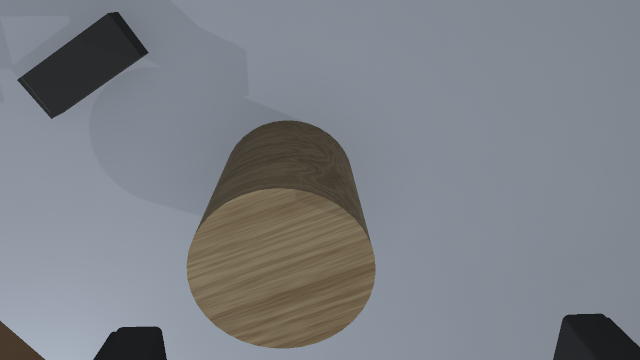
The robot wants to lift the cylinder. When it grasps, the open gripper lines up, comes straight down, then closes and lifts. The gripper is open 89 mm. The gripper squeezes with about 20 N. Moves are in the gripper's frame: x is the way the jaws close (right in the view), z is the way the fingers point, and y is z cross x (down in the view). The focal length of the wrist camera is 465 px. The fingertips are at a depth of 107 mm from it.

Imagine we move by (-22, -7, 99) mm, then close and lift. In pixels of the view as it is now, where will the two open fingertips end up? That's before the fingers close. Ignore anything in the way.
(176, 174) and (388, 170)

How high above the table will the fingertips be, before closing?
36 mm

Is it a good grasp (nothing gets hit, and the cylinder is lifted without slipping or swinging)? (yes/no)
yes

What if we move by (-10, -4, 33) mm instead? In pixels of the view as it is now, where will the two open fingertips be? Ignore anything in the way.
(162, 268) and (466, 260)

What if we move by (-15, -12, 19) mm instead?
(123, 274) and (468, 265)

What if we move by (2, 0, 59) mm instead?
(219, 235) and (474, 229)
